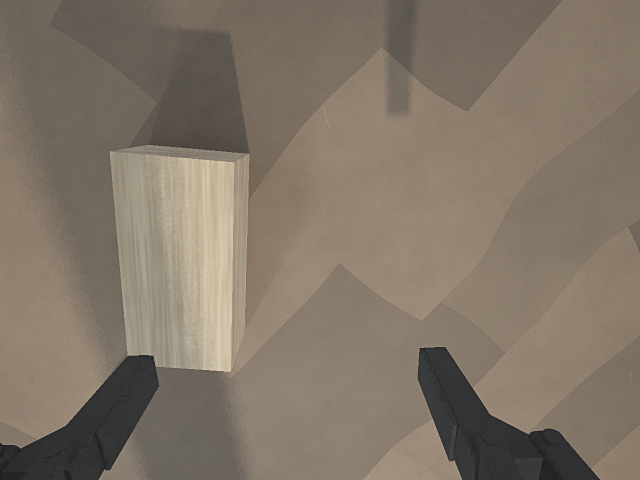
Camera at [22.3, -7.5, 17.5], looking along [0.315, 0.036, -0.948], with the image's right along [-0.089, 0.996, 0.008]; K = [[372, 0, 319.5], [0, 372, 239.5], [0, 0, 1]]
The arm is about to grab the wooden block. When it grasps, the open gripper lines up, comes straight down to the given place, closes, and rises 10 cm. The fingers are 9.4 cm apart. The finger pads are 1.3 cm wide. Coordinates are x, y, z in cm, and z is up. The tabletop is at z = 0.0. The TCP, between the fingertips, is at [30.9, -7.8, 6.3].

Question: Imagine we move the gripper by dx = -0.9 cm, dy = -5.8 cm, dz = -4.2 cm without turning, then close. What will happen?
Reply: It's held firmly, and lifts cleanly.
